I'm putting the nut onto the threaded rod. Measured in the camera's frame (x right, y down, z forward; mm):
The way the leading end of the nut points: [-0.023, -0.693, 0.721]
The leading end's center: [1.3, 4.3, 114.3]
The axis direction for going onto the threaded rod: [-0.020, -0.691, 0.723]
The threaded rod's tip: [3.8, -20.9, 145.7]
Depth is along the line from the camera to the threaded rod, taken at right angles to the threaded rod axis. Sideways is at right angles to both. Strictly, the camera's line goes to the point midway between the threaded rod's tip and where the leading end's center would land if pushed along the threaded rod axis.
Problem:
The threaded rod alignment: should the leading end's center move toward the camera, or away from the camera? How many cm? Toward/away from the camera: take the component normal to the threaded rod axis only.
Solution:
Away, 0.36 cm
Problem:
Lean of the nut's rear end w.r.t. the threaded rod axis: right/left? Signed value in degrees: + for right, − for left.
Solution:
0
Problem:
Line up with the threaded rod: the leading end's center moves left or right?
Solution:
Right
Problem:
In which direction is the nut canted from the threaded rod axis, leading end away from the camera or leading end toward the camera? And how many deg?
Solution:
0°
